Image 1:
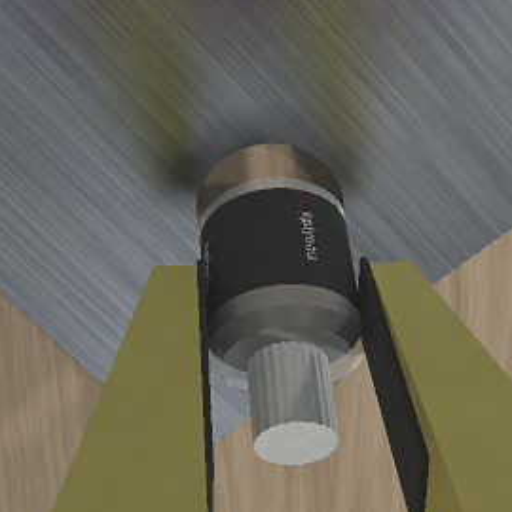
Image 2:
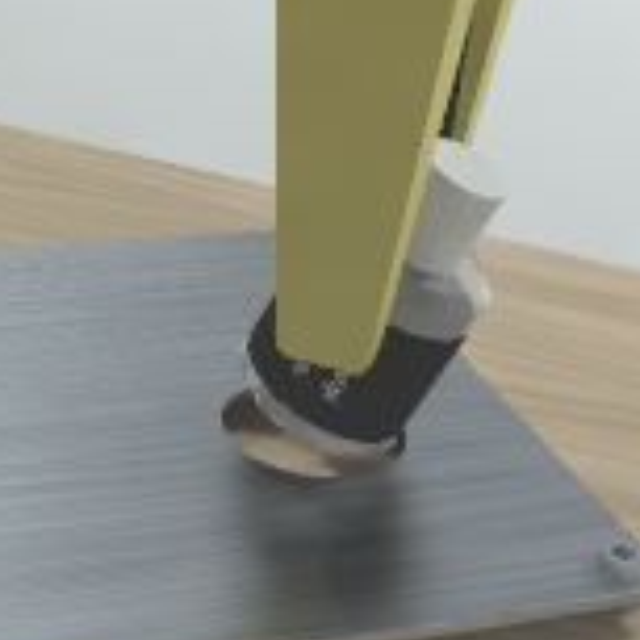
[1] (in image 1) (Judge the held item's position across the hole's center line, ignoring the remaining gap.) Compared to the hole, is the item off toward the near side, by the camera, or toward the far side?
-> Toward the near side, 0.9 mm.

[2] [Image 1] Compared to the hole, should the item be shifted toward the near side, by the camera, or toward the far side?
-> Toward the far side, 0.9 mm.

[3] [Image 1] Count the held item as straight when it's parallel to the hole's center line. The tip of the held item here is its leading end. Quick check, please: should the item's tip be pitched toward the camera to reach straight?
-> No

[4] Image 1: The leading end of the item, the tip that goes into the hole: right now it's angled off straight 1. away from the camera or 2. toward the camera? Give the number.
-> 2
